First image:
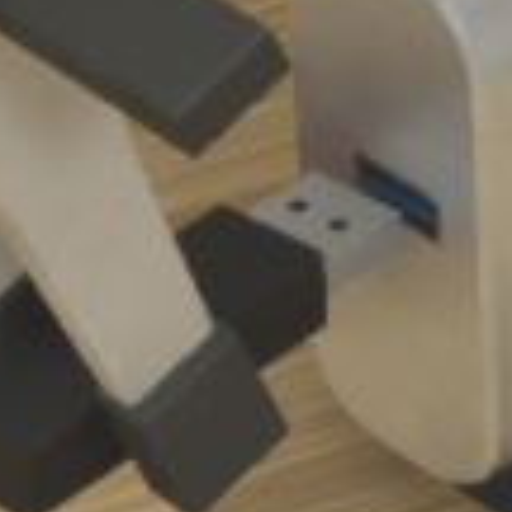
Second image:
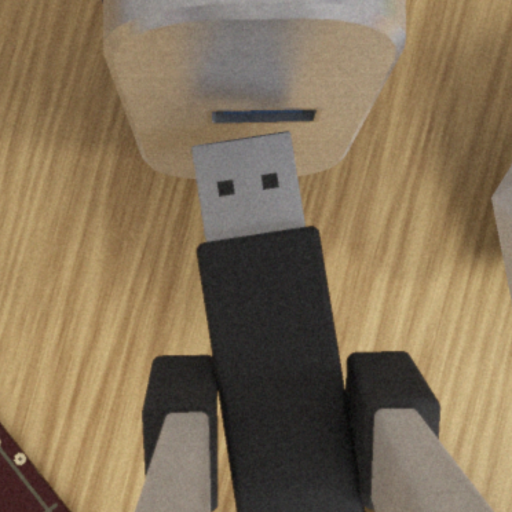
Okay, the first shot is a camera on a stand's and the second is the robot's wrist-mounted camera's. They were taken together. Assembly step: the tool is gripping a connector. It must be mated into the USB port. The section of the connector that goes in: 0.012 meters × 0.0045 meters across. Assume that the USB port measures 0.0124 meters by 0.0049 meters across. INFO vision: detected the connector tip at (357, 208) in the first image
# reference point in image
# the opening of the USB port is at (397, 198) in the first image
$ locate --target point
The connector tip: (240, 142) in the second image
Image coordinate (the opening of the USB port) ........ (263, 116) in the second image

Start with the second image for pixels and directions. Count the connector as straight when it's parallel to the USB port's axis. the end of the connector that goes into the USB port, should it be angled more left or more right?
right

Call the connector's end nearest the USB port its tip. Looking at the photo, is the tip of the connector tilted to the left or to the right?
To the left.

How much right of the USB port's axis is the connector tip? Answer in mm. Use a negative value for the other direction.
-2.9

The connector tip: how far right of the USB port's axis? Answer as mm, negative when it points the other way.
-2.9

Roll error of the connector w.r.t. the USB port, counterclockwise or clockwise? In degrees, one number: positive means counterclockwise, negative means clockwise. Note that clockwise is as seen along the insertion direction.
0

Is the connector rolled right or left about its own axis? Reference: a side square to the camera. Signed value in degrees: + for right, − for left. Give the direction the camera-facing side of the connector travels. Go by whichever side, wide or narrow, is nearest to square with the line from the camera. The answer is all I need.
3

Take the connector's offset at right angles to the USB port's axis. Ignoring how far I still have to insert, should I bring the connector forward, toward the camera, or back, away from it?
I should bring it forward.
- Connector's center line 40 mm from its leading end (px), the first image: (77, 395)
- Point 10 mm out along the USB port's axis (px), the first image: (320, 238)
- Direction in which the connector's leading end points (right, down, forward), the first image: [0.66, -0.45, 0.60]
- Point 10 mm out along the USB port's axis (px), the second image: (265, 198)
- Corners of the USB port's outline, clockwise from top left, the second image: (211, 110), (317, 108), (313, 121), (212, 123)
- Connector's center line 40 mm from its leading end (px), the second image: (292, 471)
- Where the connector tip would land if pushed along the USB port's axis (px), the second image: (239, 119)
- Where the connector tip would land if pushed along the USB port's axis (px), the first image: (379, 196)

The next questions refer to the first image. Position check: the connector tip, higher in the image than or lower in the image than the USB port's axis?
Higher

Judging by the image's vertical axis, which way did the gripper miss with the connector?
Up
